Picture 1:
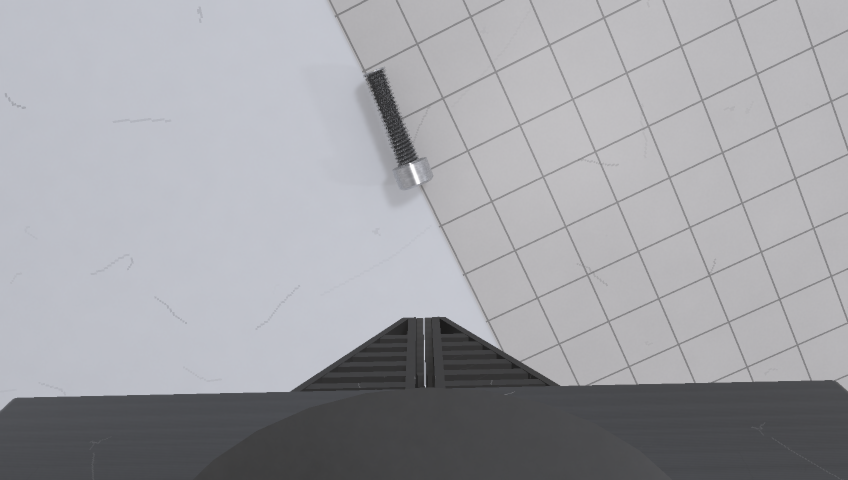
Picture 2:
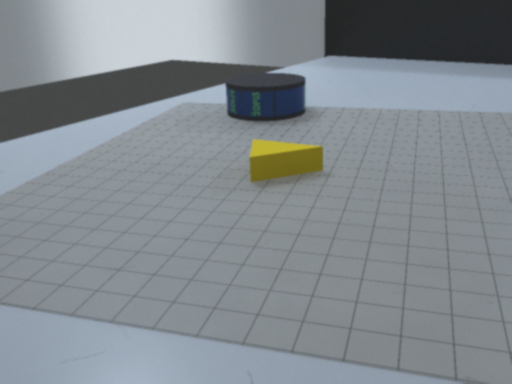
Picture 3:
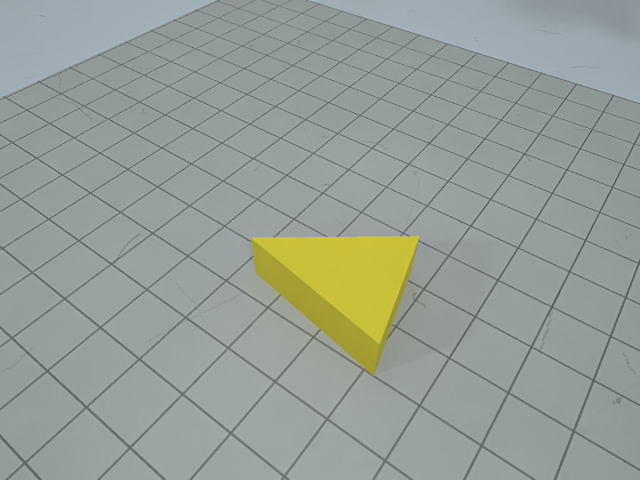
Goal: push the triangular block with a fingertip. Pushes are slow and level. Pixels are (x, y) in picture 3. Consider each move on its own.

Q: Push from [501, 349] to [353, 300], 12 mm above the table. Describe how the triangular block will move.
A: It slides, and turns clockwise by about 35° (seen from above).

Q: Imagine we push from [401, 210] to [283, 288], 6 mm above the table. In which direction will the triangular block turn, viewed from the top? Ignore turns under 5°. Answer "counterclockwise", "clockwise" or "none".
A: counterclockwise

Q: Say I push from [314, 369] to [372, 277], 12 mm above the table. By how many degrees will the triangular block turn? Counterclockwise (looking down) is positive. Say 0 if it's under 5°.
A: 53

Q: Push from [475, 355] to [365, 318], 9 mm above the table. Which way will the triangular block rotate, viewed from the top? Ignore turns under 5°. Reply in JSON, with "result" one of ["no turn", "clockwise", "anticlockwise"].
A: {"result": "clockwise"}

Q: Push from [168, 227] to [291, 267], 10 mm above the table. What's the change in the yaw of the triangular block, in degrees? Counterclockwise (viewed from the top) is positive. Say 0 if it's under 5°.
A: 0

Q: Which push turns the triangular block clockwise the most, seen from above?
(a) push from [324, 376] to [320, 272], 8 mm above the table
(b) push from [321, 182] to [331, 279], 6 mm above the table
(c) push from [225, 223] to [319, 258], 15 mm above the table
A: (a)

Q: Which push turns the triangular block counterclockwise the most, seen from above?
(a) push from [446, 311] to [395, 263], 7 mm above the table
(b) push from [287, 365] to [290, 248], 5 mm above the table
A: (a)
